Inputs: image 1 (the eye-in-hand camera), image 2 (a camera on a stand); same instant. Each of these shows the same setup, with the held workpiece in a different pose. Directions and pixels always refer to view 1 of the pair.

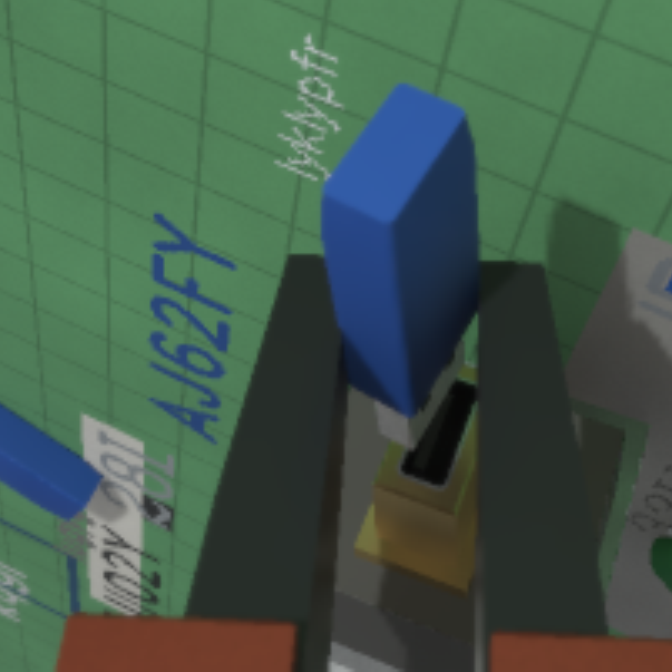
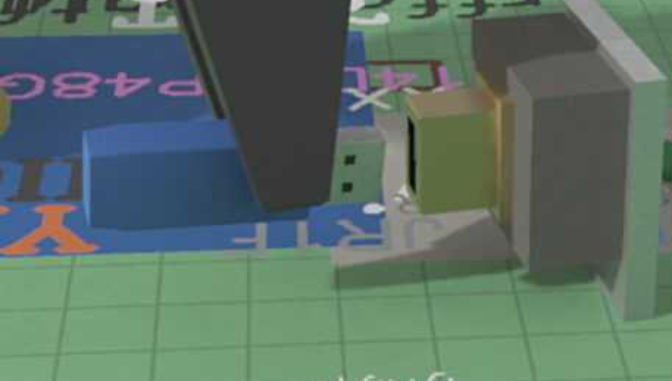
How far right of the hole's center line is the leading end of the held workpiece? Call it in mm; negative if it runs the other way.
-2
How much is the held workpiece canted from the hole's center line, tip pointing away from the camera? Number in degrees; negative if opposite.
3
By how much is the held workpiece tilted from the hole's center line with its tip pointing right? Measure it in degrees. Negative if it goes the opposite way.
2

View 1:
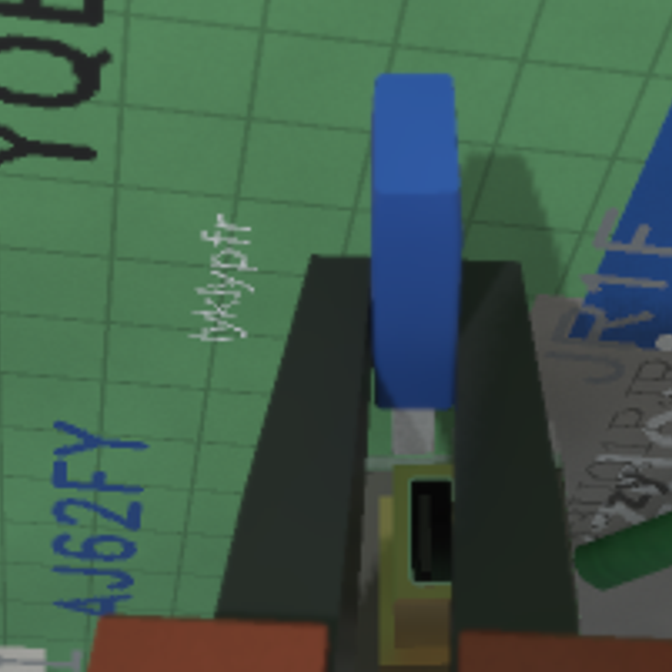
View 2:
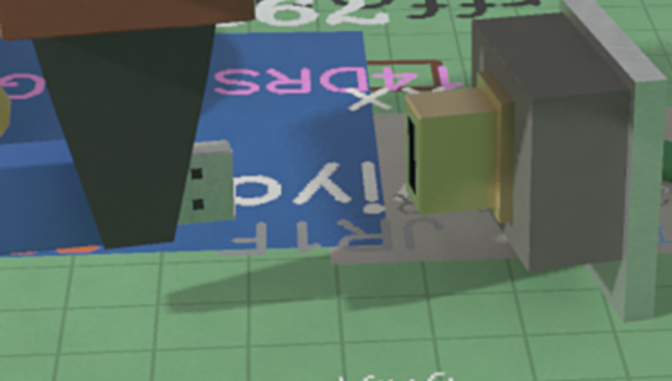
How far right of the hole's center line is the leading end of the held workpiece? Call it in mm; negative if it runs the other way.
-2
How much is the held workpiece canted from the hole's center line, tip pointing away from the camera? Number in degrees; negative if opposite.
1
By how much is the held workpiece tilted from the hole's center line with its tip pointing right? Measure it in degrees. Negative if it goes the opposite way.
-1

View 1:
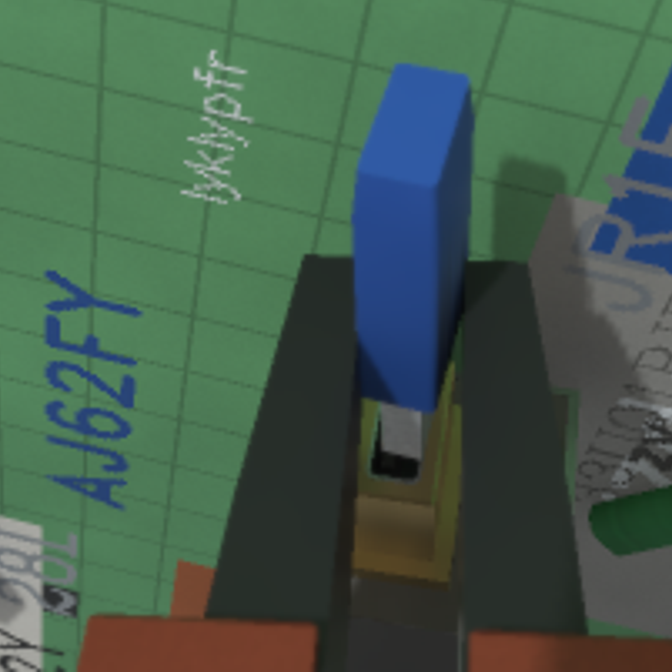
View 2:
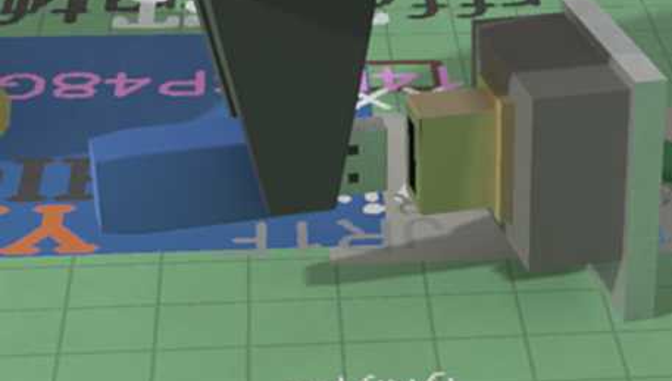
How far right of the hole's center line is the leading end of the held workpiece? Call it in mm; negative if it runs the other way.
2
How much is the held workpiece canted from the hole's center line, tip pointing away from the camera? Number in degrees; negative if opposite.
-1
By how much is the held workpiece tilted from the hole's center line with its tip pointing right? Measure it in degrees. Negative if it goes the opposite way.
0
